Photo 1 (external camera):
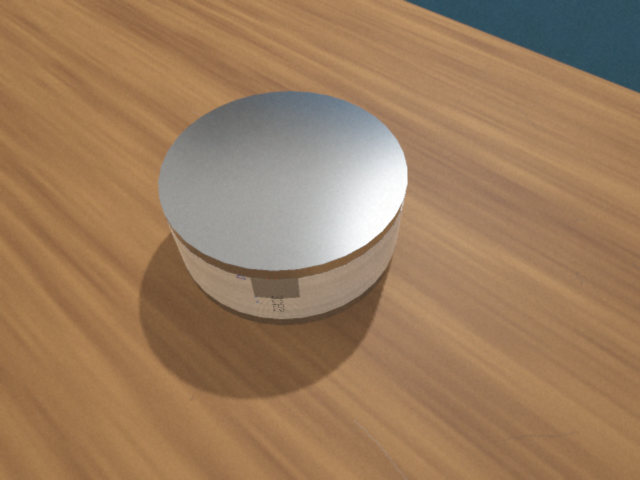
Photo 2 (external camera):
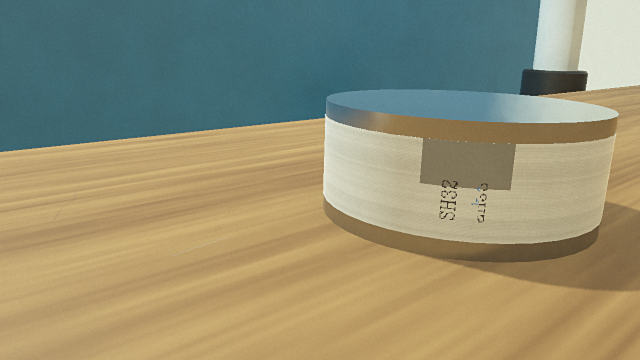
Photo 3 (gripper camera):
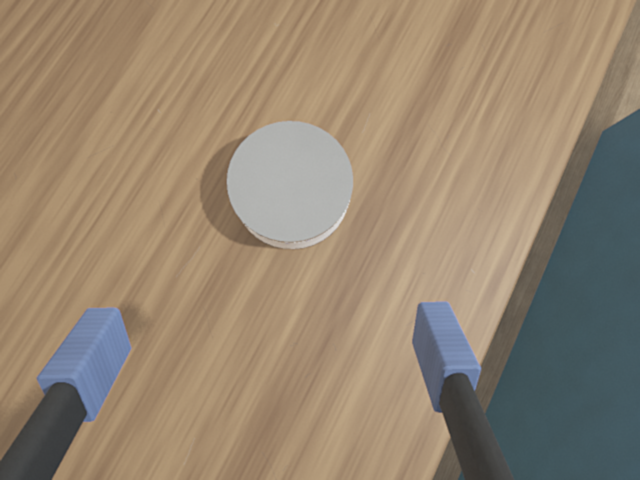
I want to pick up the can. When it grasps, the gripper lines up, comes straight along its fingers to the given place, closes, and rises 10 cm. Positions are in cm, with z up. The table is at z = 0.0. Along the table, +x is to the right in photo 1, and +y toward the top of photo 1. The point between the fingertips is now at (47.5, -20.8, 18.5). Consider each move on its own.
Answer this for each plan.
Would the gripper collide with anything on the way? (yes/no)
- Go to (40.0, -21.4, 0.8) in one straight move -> yes
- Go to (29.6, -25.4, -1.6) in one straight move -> yes
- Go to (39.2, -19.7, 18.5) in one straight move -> no
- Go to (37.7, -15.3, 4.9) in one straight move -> no
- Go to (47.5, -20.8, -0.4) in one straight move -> yes
